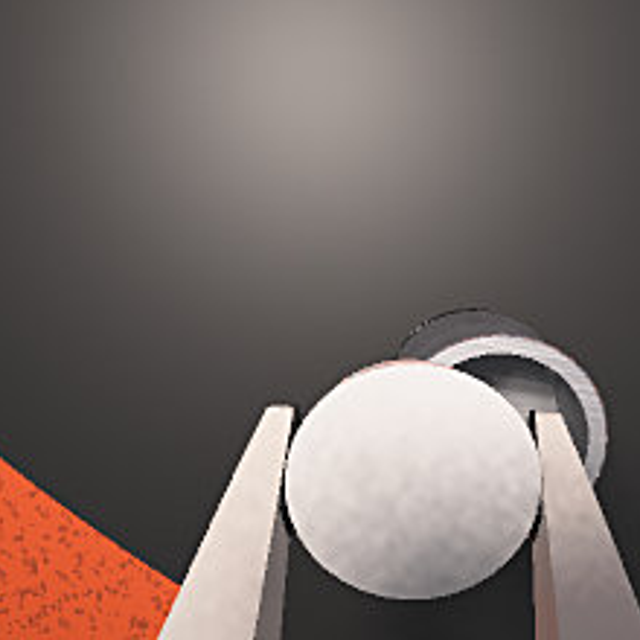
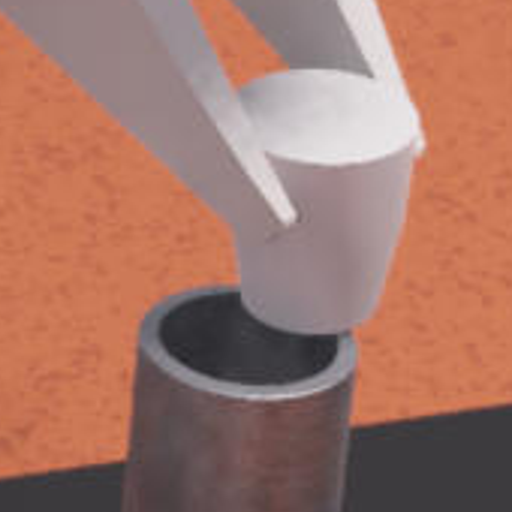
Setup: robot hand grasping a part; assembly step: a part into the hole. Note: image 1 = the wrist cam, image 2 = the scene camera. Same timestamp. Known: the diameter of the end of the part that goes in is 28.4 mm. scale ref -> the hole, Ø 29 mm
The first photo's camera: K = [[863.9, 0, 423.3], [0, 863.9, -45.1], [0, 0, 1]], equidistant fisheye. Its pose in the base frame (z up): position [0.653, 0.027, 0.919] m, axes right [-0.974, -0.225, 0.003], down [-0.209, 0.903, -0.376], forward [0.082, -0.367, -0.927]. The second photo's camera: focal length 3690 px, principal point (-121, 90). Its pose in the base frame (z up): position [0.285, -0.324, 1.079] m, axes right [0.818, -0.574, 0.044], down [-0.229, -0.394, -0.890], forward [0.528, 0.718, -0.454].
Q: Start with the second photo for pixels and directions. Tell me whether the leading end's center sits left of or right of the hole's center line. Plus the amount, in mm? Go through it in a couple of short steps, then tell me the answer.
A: Leading end at (308, 297), hole at (248, 338)
Gap along the axis ≈ 2.1 mm
Pushed straight in, it lands at (307, 308)
Its miss has a component of 55.7 px right
Scale that way ≈ 6.25 px/mm
Offset = 55.7 / 6.25 = 8.9 mm
=> right, 8.9 mm
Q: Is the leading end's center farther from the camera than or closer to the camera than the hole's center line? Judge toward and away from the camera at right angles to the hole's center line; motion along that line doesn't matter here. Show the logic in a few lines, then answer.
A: Leading end at (308, 297), hole at (248, 338)
Gap along the axis ≈ 2.1 mm
Pushed straight in, it lands at (307, 308)
Its miss has a component of 36.5 px farther from the camera
Scale that way ≈ 3.12 px/mm
Offset = 36.5 / 3.12 = 11.7 mm
=> farther
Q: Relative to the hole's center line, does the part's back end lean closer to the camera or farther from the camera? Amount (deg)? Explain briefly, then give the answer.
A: Leading end at (308, 297)
30 mm back along its center line: (321, 136)
If it were straight, that would be at (327, 133)
The difference has a component of 3.9 px closer to the camera
At about 2.88 px/mm, that's 3.9 / 2.88 = 1.4 mm
Its back end leans asin(1.4 / 30) = 3° that way, so its leading end points farther from the camera
=> closer, 3°
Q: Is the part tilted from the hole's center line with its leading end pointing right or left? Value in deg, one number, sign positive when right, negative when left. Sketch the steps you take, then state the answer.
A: Leading end at (308, 297)
30 mm back along its center line: (321, 136)
If it were straight, that would be at (327, 133)
The difference has a component of 5.9 px left
At about 6.37 px/mm, that's 5.9 / 6.37 = 0.9 mm
Its back end leans asin(0.9 / 30) = 2° that way, so its leading end points right
=> 2
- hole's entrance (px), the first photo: (497, 440)
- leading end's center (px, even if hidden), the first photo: (403, 438)
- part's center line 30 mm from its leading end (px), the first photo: (412, 478)
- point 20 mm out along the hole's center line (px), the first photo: (510, 465)
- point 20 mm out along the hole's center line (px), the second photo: (259, 229)
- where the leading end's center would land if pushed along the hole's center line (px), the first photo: (404, 435)
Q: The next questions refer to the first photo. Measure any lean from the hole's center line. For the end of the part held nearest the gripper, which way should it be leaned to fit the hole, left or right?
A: left
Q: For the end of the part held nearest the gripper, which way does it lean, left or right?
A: right
